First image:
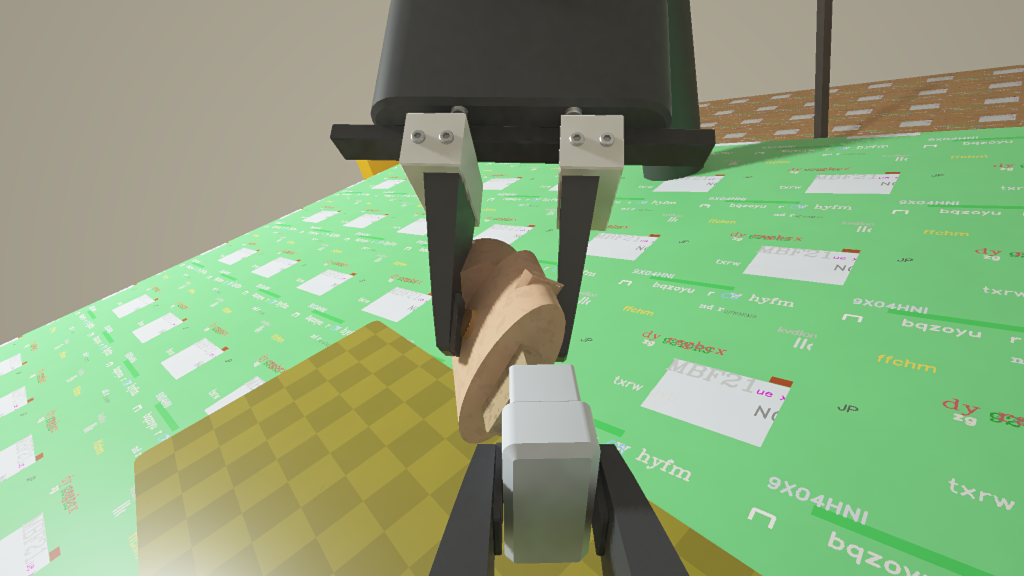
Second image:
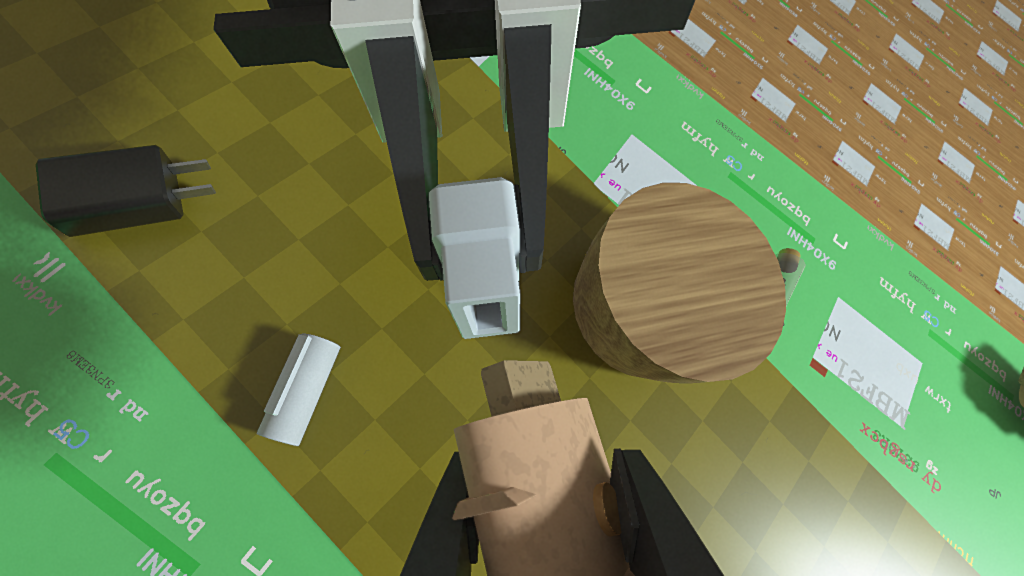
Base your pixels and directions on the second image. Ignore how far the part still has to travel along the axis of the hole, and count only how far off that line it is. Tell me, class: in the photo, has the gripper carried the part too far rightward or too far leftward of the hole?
It has carried it too far rightward.
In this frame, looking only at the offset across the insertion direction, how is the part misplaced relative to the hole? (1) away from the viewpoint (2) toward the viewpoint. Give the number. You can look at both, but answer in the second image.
1
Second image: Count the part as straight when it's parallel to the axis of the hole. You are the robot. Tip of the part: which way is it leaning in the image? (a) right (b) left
b
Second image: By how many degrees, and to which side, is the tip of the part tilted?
8° to the left
